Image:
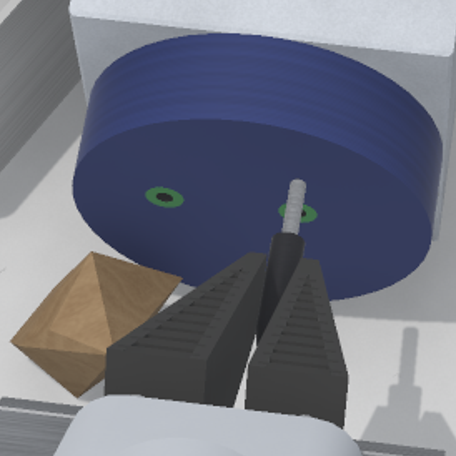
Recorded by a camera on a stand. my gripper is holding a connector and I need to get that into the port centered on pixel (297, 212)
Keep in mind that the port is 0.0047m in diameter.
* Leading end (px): (298, 182)
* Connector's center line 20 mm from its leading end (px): (287, 248)

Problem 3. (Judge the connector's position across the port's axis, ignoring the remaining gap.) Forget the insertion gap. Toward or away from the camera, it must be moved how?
Away from the camera

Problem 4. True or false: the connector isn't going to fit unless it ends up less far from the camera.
False
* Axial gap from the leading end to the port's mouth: 8.1 mm
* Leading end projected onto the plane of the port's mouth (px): (303, 154)
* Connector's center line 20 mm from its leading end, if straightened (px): (287, 253)
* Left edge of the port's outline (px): (288, 211)

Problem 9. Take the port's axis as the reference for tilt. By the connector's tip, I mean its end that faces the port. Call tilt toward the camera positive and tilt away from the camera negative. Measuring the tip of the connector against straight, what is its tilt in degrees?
-6°
